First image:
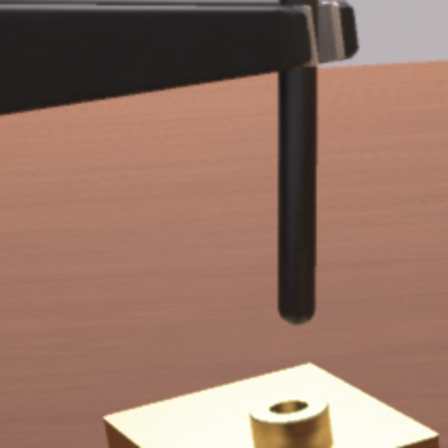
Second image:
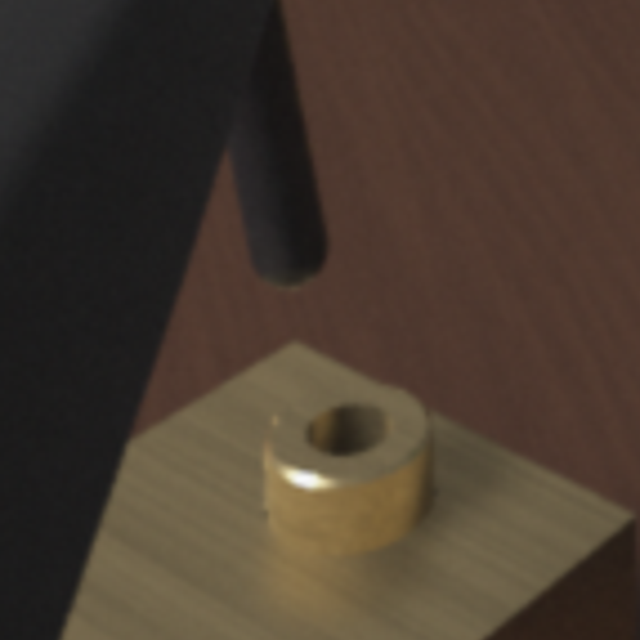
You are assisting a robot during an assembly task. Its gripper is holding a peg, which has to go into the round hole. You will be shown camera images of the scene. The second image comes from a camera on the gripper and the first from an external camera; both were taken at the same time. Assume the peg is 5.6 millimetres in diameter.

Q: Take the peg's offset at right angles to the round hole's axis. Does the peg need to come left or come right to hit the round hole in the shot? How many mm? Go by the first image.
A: Left, 2.8 mm
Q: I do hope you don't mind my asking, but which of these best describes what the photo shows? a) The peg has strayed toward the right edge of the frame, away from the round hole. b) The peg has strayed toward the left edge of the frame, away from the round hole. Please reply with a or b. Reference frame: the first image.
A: a
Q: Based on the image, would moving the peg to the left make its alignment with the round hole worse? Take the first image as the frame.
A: No
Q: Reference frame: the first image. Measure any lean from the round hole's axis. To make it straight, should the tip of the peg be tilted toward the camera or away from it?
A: The tip should be tilted 5.4° away from the camera.
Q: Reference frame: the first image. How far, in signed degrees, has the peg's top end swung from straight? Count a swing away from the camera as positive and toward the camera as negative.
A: +5.4°
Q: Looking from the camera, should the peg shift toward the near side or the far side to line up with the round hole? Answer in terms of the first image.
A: Near side
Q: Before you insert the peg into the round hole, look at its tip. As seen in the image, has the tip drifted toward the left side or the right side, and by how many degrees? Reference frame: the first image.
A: The left side, 7.6 degrees
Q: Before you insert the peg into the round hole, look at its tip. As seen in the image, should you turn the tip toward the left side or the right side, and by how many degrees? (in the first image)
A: The right side, 7.6 degrees
